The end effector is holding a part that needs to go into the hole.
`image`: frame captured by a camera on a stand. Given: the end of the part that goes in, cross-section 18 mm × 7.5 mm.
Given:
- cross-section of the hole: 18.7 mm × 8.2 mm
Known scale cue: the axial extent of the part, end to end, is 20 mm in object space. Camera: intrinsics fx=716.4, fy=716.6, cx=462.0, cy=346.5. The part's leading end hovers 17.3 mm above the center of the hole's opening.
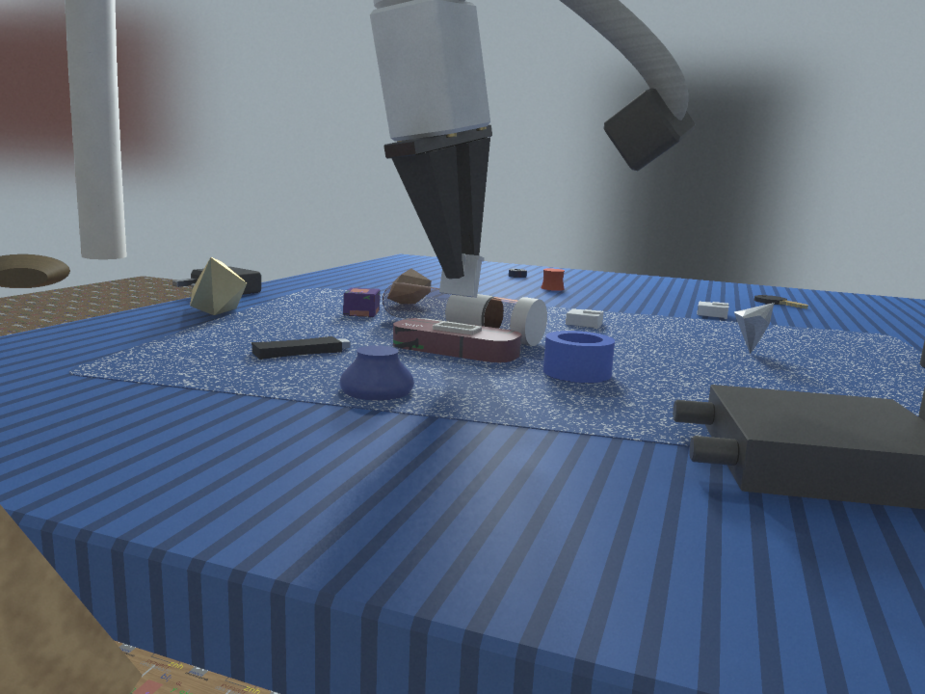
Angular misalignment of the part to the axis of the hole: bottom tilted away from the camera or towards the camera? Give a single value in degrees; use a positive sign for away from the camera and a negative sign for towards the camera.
-11
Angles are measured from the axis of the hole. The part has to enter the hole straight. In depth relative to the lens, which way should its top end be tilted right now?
Toward the lens
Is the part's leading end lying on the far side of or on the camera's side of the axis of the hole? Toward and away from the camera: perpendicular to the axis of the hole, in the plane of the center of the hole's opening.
Camera's side
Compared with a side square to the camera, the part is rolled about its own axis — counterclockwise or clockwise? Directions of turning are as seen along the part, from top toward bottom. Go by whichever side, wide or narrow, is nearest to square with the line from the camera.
Clockwise
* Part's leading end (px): [457, 295]
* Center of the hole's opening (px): [457, 325]
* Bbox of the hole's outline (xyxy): [437, 322, 477, 329]
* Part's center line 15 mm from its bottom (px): [462, 265]
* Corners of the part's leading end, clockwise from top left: [438, 292], [472, 296], [477, 297], [443, 293]
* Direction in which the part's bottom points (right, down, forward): [-0.13, 0.99, 0.05]
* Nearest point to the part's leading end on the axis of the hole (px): [458, 292]
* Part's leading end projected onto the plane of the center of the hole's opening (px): [456, 329]
